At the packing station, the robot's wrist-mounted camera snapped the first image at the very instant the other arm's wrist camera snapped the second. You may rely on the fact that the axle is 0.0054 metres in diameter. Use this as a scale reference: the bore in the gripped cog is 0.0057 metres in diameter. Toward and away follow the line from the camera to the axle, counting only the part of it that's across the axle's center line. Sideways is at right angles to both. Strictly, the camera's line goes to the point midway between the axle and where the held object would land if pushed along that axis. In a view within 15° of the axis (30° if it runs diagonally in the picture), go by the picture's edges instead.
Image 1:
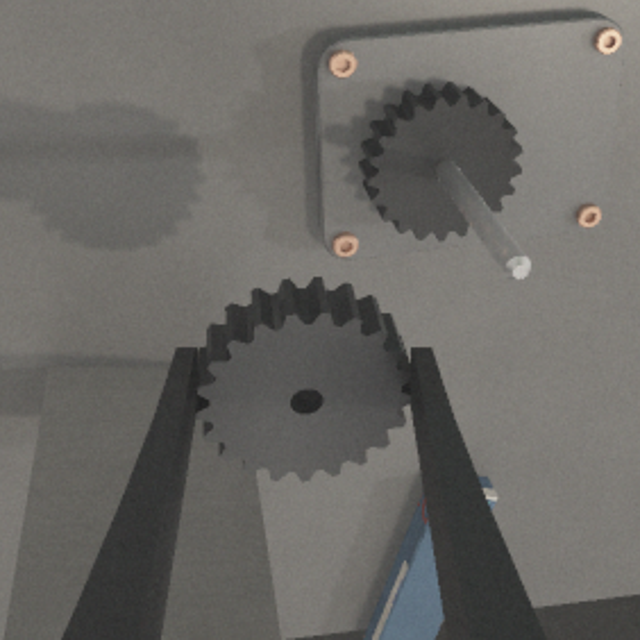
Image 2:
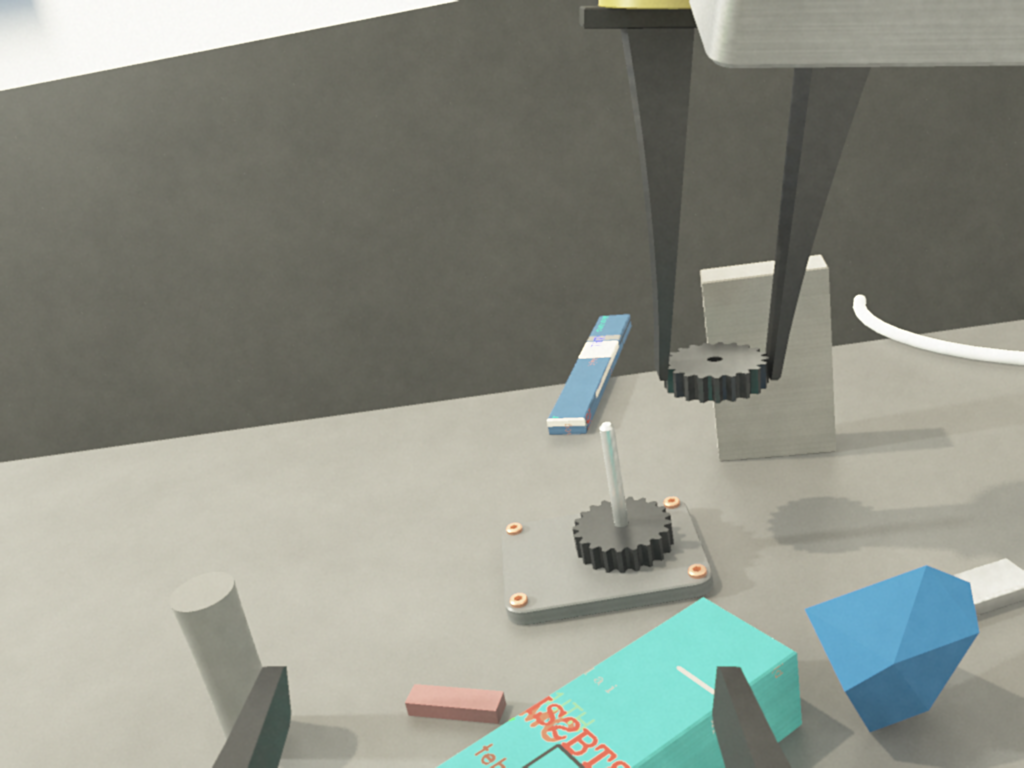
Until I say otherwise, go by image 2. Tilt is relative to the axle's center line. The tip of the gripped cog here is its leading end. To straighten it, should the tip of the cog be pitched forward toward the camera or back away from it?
The tip should be pitched back away from the camera.
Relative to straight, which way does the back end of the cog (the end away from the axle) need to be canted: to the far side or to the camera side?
Camera side
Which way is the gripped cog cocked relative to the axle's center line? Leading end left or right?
left
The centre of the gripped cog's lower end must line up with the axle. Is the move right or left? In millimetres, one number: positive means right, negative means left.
-40.6
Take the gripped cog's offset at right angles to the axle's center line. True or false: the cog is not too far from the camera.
False
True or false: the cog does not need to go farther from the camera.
True
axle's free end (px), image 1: (520, 271)
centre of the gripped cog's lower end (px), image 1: (300, 362)
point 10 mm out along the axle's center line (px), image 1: (543, 303)
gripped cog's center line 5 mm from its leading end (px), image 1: (303, 382)
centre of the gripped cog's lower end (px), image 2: (715, 383)
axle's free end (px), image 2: (606, 424)
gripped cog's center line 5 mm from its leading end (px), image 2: (715, 370)
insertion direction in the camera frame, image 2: [0.18, 0.90, 0.40]
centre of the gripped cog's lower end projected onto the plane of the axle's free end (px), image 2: (716, 391)
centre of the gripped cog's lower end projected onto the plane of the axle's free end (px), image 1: (297, 351)
